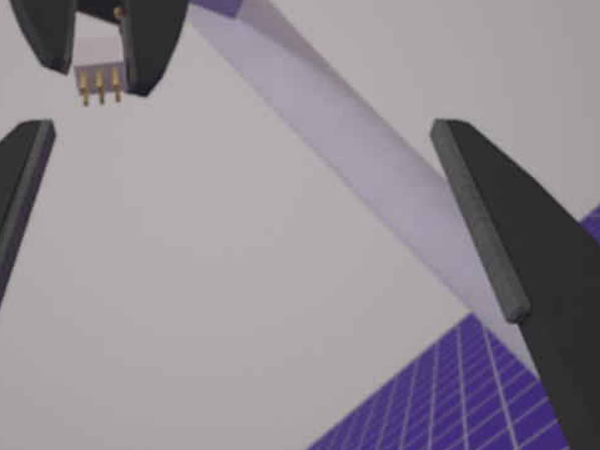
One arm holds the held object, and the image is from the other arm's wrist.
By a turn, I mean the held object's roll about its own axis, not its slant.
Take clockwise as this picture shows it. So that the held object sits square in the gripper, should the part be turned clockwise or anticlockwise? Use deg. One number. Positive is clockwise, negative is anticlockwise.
26
